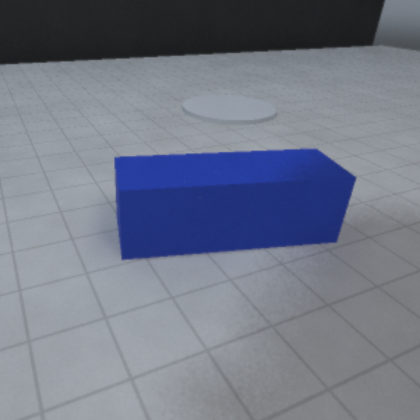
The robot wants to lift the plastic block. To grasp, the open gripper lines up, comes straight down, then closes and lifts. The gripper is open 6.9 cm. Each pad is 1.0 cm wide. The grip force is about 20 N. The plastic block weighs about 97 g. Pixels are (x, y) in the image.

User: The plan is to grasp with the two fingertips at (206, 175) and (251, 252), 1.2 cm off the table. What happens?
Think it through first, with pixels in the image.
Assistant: Way in: clear.
The fingers overlap it by 2.2 cm from their tips.
Width at the pads: 3.2 cm
Once gripped, the pads press on it head-on.
Weight: about 97 g
Center of mass: (226, 199), 0.1 cm horizontally from the middle of where it's gripped
The pads can hold that.
Answer: It's held firmly, and lifts cleanly.
